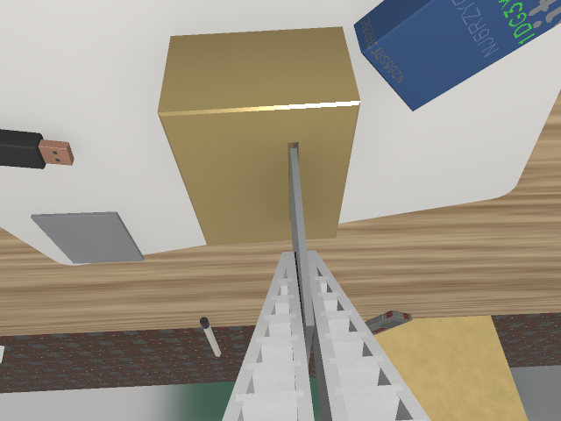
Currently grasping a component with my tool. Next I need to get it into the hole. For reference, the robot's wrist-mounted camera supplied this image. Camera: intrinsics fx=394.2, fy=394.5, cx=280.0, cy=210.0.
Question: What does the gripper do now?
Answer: It's lined up and straight, so push it straight in.
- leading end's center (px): (293, 190)
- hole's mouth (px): (293, 187)
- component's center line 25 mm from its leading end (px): (298, 246)
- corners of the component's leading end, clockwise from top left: (290, 147), (296, 147), (295, 223), (290, 224)
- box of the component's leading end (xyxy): [290, 147, 296, 224]
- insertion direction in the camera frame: [-0.05, -0.83, 0.56]
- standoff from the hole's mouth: 1.4 mm
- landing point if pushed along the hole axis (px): (293, 188)
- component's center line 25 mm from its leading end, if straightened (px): (298, 246)
